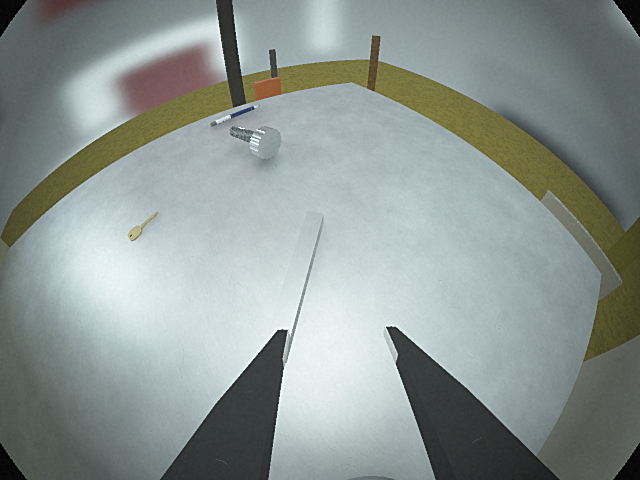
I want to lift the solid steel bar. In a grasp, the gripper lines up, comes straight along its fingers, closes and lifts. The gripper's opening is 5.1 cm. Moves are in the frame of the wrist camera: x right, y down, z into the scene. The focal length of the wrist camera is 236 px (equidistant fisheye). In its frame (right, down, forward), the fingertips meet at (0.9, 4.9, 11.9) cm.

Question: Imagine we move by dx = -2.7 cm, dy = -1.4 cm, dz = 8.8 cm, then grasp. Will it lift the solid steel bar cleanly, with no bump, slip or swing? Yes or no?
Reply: Yes

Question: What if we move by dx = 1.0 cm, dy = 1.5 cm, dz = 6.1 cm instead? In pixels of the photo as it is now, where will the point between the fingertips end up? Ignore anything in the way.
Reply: (344, 320)

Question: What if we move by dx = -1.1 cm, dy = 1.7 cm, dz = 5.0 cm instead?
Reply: (317, 328)

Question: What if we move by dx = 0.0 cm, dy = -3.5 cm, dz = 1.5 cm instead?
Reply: (336, 264)

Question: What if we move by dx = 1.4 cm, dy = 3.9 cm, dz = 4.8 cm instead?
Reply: (350, 354)

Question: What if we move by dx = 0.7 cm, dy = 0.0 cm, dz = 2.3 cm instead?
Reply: (345, 318)

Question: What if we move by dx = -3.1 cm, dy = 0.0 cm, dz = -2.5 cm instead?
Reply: (269, 352)

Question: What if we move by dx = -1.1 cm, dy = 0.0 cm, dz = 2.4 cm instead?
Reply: (317, 319)

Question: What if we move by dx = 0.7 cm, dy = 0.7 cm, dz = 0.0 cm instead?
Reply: (349, 343)
